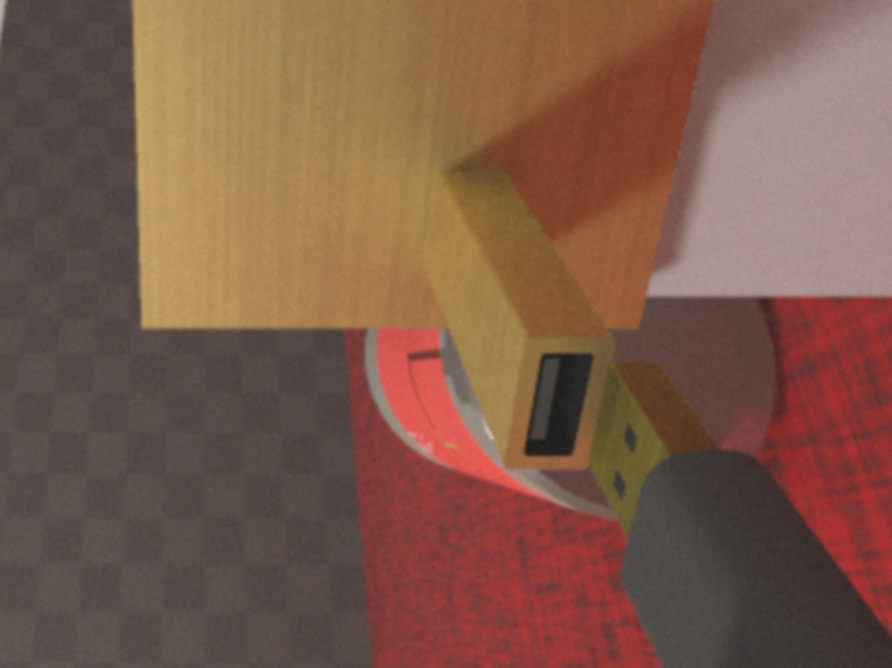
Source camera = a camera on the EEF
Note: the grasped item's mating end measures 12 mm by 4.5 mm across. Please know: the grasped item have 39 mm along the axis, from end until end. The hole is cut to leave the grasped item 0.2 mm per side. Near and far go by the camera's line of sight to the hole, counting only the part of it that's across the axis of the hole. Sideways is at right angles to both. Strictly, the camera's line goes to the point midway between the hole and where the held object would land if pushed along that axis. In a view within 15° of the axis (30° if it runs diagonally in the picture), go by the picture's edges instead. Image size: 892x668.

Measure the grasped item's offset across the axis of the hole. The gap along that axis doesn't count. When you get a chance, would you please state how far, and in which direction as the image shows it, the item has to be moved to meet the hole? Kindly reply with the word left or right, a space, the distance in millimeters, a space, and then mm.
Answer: left 5 mm
